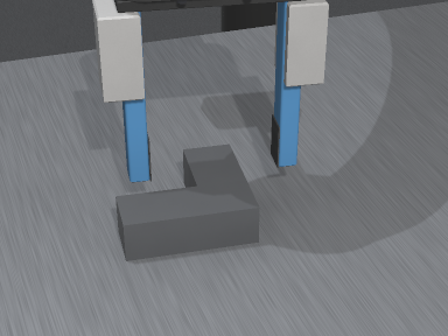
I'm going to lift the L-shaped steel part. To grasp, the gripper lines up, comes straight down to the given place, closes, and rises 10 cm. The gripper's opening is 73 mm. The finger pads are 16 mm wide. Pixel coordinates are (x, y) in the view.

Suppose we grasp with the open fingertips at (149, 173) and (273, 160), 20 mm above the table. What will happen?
It's held firmly, and lifts cleanly.
